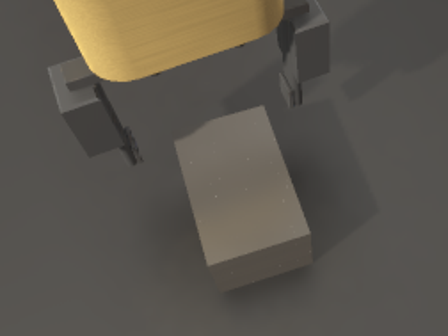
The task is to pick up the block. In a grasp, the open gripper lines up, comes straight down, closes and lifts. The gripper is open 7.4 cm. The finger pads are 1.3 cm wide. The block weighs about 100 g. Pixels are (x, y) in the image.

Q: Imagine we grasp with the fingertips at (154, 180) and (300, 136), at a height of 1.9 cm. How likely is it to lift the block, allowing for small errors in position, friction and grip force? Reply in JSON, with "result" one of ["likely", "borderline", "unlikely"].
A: {"result": "likely"}
